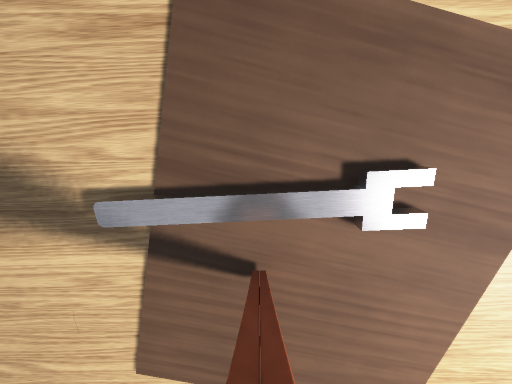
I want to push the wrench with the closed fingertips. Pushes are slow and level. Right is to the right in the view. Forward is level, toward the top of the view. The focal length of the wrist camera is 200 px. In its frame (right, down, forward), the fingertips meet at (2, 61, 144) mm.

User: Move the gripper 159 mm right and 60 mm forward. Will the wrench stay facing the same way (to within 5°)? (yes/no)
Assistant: yes
